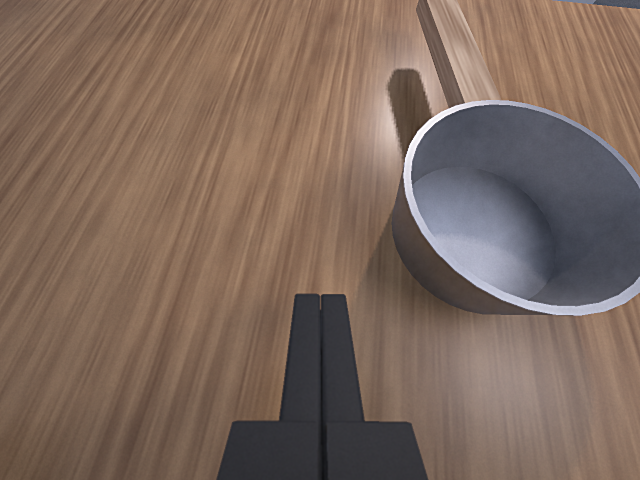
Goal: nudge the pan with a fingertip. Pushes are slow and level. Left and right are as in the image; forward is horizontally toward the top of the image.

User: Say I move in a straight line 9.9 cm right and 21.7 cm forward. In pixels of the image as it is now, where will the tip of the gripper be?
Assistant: (450, 13)

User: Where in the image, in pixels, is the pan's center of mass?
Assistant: (484, 201)

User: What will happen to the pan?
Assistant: It slides, and turns clockwise by about 25° (seen from above).

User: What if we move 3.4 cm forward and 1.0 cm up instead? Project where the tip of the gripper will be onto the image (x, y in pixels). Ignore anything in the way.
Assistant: (320, 223)

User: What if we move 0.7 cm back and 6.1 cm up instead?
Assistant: (325, 285)
